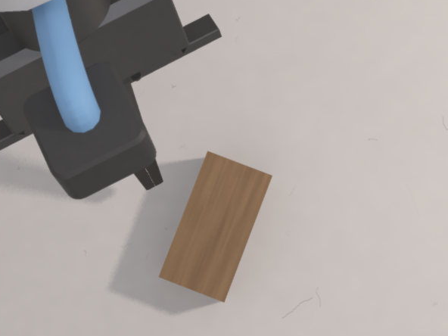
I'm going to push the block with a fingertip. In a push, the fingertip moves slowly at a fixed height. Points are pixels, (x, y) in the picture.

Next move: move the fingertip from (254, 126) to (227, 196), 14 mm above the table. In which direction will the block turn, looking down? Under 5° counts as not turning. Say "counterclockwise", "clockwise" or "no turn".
no turn
